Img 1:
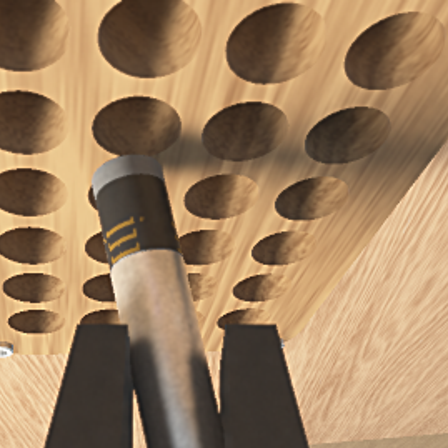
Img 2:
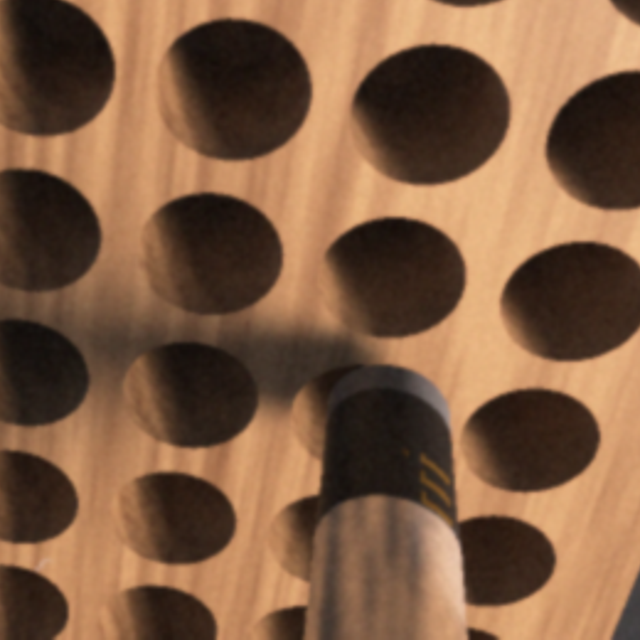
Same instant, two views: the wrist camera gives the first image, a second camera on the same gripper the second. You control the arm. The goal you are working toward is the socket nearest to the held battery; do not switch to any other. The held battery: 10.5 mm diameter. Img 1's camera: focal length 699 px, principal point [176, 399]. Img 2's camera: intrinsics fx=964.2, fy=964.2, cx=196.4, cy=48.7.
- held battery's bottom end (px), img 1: [126, 174]
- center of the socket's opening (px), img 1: [136, 128]
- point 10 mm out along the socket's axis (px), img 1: [141, 188]
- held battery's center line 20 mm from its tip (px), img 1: [154, 298]
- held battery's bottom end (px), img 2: [388, 412]
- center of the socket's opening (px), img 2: [359, 419]
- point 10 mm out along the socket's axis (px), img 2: [370, 508]
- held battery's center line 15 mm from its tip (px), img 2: [386, 551]
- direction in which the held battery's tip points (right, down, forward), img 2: [0.19, -0.32, 0.93]
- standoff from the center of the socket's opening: 4.0 mm
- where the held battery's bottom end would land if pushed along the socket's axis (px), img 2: [382, 379]
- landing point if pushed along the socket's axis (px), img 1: [125, 151]

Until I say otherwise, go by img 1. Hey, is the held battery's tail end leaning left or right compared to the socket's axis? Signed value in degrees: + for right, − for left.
7

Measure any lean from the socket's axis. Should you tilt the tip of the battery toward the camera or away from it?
away

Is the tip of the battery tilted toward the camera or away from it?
toward

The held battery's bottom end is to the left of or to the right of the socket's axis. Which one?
left

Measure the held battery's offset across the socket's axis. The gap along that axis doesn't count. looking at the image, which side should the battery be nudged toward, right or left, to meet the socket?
right

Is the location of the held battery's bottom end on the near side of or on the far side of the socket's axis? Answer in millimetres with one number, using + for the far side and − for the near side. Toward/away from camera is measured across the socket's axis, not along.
4.7

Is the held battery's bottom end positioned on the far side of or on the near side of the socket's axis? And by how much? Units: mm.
4.7 mm to the far side

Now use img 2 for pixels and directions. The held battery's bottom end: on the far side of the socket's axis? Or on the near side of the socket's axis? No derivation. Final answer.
near side

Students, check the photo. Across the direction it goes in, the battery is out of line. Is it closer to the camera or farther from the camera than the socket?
Closer
